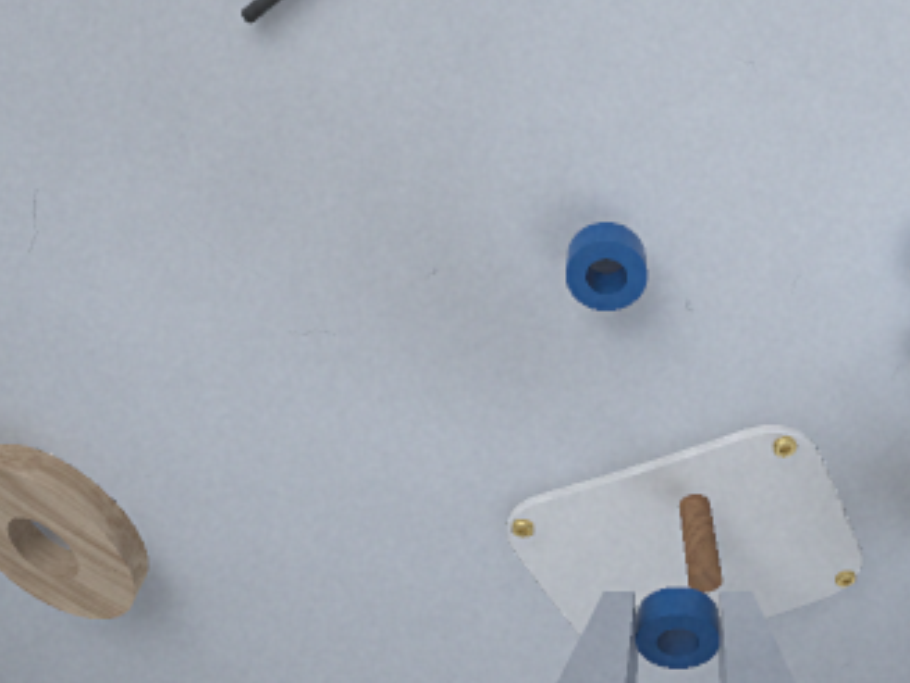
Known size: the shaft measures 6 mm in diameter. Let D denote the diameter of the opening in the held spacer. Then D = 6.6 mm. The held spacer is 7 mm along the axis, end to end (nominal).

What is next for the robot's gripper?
Swing the held spacer's back end 4 degrees right and 8 degrees to the far side, pivoting on its leading end. Shift the held spacer 5.2 mm right and 7.7 mm to the far side. Then push it straight on.
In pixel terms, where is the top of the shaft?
[705, 582]
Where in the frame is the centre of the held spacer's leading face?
[678, 613]
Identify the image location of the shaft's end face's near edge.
[704, 571]
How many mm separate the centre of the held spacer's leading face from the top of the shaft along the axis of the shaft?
12.7 mm
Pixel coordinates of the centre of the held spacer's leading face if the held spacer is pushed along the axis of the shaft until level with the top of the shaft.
[672, 558]
